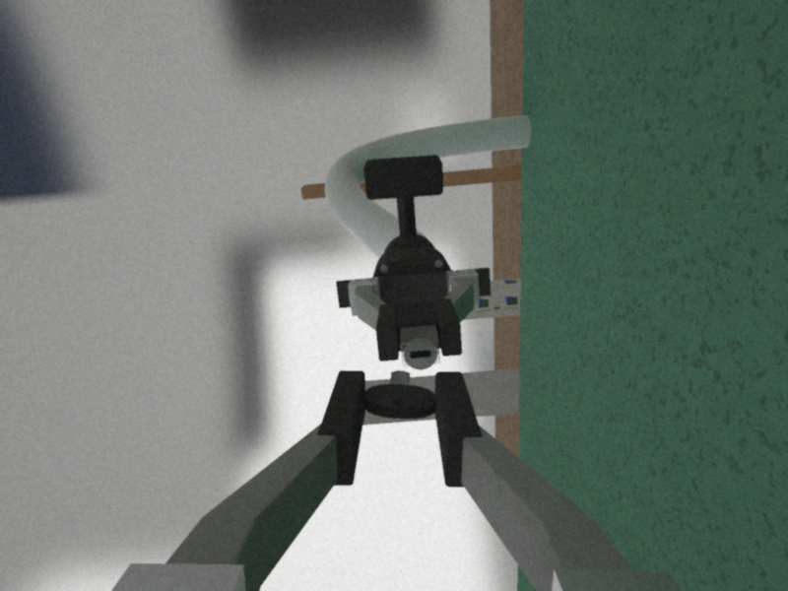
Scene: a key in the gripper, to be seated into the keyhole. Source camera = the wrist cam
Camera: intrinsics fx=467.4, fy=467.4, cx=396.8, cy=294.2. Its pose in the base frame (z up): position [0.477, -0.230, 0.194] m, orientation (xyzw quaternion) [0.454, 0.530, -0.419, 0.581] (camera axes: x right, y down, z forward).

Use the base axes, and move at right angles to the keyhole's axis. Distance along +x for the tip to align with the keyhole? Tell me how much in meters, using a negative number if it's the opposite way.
-0.004

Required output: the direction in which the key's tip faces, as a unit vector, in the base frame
[0.12, -0.99, 0.00]

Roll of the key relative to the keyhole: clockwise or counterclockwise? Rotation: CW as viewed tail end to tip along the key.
clockwise

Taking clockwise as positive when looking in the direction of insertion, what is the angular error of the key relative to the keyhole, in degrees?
8°

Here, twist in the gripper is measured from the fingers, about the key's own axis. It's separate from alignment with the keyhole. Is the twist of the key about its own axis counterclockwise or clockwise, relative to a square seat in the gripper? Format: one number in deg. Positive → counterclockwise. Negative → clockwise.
-2

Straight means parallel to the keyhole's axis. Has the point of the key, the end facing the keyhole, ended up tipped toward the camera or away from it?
Away from it

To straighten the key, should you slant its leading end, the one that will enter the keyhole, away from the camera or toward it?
toward

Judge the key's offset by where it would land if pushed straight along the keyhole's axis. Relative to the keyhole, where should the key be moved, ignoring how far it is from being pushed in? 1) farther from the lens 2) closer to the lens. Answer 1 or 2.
2

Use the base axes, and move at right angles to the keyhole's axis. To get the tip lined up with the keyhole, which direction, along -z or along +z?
-z

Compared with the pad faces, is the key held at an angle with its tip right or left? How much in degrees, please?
0 degrees

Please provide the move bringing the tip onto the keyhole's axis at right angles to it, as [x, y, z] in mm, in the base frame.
[-4.4, 0.0, -8.1]

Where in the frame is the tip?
[400, 373]

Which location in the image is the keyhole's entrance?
[420, 354]

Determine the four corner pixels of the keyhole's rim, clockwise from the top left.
[409, 351], [430, 349], [431, 356], [410, 358]

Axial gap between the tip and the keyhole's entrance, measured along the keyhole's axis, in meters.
0.006 m

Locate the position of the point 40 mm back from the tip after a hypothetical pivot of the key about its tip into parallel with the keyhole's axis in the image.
[400, 427]

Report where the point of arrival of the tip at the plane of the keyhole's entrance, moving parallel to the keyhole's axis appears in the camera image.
[400, 366]
